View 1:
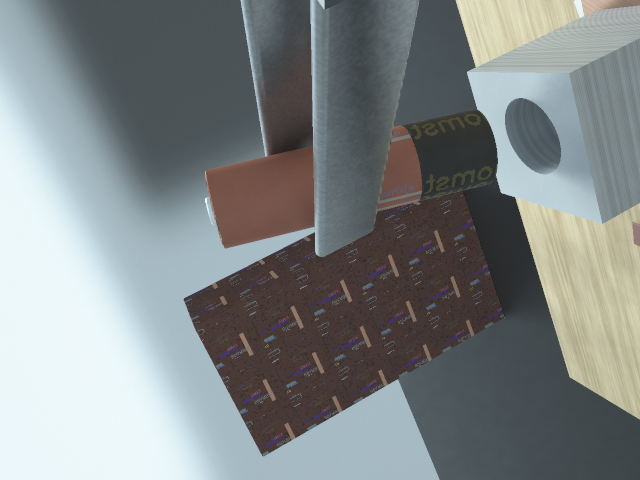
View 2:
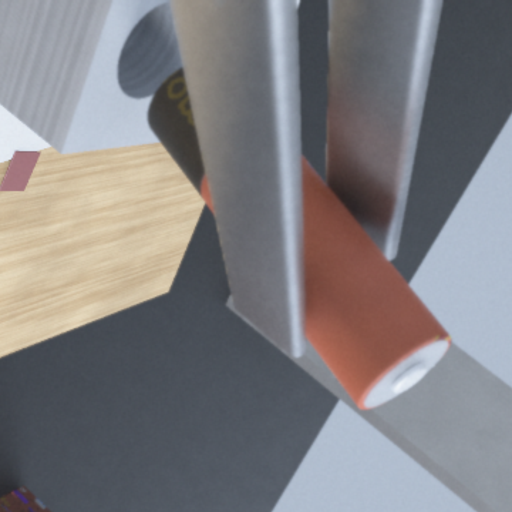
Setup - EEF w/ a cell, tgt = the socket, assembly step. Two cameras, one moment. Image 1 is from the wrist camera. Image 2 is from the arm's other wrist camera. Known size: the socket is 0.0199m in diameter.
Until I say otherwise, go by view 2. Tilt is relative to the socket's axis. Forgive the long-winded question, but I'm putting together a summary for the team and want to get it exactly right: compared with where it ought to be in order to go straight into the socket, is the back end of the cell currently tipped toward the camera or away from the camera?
Toward

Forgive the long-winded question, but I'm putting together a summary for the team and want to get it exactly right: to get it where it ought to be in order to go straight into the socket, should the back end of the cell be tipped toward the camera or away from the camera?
Away

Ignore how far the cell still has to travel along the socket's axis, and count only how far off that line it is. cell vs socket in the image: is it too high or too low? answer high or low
low

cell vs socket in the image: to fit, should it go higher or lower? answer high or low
high

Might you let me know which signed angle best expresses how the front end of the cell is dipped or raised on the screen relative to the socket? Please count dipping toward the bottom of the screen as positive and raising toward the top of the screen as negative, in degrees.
-13°

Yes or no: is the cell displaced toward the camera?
Yes
